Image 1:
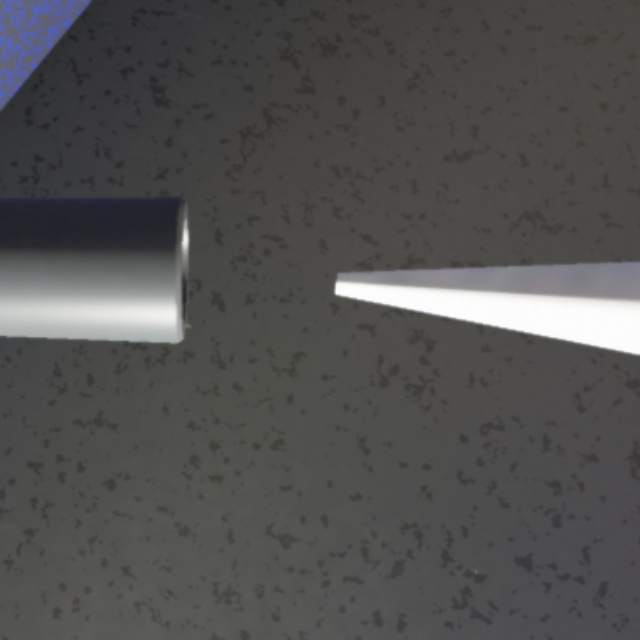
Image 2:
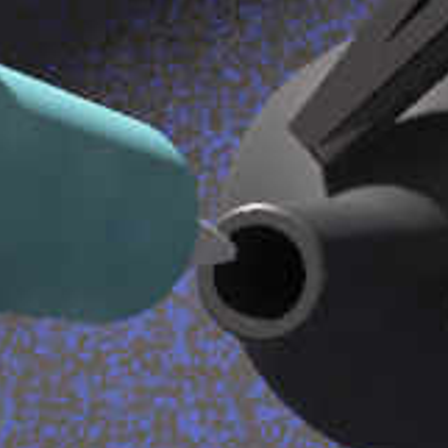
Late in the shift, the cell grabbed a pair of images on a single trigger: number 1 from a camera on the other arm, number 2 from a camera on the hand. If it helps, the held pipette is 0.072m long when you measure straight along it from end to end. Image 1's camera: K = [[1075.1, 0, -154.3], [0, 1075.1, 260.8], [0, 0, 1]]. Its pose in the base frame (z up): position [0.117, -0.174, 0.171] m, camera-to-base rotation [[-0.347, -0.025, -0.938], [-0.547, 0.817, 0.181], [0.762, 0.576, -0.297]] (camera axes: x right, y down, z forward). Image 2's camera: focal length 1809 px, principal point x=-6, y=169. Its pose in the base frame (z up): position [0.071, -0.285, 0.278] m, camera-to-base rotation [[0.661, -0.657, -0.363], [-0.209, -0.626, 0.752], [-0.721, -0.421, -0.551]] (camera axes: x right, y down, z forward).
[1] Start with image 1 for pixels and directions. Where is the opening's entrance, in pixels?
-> x=185, y=270
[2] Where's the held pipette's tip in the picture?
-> x=337, y=283
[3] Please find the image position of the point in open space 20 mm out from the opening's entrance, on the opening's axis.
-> x=448, y=274
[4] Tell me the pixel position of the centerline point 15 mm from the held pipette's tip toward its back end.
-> x=561, y=301
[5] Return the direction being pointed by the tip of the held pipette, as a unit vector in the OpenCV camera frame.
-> [-0.89, -0.08, 0.46]
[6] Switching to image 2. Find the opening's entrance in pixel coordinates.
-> x=258, y=273
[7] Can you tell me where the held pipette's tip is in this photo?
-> x=227, y=251
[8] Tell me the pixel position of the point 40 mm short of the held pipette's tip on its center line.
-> x=30, y=201
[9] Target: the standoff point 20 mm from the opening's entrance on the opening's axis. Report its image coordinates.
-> x=171, y=287
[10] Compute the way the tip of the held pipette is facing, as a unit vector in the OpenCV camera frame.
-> [0.43, 0.12, 0.89]
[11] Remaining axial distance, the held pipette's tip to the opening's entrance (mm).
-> 11.7 mm
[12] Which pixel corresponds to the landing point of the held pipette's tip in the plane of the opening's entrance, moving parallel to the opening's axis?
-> x=274, y=246
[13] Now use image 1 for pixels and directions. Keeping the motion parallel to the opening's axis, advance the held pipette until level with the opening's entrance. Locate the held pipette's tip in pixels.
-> x=183, y=280
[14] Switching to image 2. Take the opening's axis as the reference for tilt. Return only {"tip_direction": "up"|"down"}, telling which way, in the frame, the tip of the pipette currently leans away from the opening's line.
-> {"tip_direction": "down"}
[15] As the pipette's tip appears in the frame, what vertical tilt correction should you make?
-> Tip tilted up
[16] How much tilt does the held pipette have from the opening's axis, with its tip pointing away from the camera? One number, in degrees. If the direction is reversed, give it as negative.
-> 4
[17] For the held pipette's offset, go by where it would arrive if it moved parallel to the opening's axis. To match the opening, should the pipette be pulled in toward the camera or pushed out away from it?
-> Pushed out
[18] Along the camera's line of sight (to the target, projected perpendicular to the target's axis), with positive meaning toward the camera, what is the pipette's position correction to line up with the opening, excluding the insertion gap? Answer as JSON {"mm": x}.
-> {"mm": -1.9}
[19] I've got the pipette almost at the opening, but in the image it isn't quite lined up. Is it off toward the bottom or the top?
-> top
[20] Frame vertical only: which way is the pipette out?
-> Toward the top
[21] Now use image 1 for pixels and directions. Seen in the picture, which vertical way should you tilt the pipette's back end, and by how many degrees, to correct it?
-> Up, 4°
